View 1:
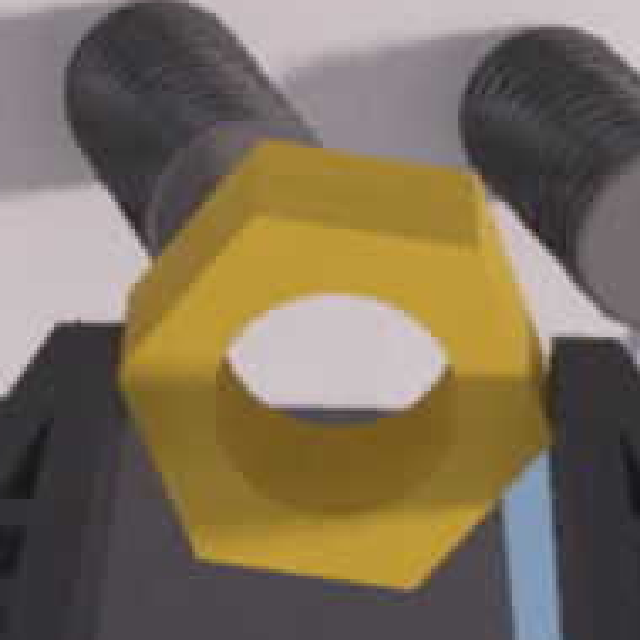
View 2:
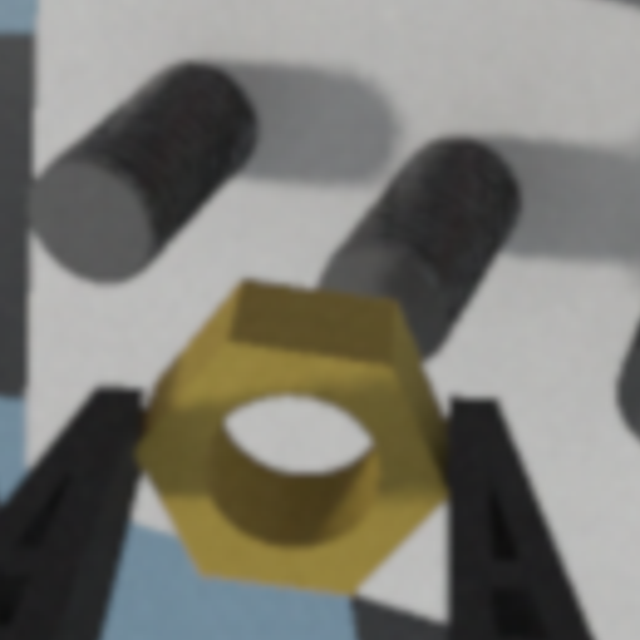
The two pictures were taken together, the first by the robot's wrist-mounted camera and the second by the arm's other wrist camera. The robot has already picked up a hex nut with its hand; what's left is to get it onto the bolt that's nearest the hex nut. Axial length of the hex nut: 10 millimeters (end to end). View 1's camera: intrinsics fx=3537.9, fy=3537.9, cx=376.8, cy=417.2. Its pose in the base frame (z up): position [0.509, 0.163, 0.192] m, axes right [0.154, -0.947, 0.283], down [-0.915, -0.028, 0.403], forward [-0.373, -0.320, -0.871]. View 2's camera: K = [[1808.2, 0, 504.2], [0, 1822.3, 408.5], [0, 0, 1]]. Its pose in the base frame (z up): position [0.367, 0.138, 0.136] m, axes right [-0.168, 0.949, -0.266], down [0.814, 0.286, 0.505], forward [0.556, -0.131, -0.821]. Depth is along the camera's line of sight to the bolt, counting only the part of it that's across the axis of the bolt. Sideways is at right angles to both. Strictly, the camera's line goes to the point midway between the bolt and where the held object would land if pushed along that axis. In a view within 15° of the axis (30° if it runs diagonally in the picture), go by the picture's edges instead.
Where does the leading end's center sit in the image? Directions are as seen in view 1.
(338, 321)

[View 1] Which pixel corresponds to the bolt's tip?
(249, 220)

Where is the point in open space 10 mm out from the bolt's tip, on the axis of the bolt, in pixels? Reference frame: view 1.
(296, 287)

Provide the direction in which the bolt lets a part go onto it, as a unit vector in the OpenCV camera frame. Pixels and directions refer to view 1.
[-0.28, -0.40, 0.87]

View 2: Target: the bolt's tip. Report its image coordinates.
(380, 311)

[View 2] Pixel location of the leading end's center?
(303, 401)

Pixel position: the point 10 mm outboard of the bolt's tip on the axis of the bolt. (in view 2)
(338, 372)

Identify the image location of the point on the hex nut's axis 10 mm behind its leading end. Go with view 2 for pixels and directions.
(292, 473)

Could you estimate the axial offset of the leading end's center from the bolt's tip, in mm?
14.9 mm

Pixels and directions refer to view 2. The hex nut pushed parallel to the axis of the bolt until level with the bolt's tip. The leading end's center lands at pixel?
(368, 309)

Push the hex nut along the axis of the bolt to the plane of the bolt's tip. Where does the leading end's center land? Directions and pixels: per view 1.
(266, 220)

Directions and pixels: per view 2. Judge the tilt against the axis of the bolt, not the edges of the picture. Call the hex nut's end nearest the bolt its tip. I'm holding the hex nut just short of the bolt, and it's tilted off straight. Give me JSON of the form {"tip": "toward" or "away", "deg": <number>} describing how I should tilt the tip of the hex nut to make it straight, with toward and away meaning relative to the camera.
{"tip": "toward", "deg": 10}

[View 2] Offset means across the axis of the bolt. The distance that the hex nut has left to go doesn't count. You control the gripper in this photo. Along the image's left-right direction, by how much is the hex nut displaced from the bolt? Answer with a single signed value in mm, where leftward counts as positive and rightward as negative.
+0.9 mm

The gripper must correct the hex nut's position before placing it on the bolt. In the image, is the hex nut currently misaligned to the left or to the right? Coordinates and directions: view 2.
To the left
